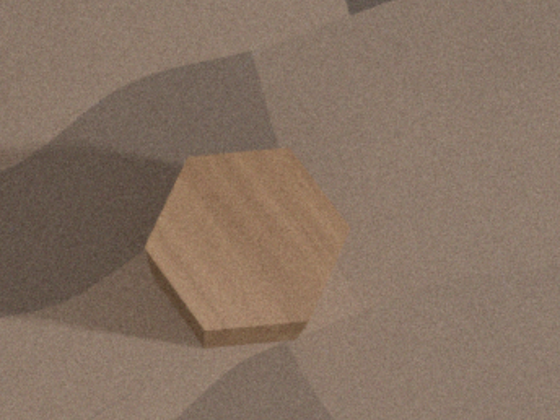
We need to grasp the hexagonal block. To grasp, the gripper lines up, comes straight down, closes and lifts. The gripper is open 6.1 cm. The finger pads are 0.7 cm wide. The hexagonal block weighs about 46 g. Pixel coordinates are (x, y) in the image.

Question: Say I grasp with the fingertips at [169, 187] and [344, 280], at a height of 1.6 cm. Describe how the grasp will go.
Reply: It's held firmly, and lifts cleanly.
